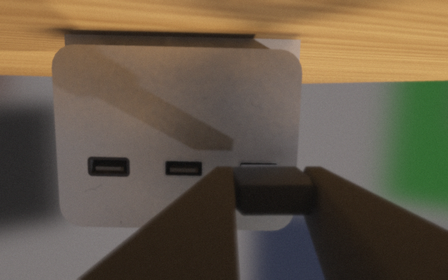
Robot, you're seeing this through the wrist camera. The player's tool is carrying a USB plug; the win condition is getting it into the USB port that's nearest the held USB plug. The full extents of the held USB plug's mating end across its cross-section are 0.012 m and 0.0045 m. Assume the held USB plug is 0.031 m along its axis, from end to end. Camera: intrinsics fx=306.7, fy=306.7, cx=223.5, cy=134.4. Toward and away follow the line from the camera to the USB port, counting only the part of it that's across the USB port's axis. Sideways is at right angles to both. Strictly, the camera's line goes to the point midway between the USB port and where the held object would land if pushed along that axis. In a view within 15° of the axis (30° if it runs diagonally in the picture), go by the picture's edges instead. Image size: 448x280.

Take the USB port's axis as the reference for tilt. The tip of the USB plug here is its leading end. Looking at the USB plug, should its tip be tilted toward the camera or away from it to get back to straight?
toward
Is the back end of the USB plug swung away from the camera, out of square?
No
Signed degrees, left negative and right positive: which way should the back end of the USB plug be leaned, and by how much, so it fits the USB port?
-2°
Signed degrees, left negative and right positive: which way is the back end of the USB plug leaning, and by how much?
+2°
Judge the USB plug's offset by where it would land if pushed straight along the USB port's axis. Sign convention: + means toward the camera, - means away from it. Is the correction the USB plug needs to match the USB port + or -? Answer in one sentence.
The correction is -.
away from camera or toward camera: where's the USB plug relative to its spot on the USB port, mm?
toward camera, 1.0 mm
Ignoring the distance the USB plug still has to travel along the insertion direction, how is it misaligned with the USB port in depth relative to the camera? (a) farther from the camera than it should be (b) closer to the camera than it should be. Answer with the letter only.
b
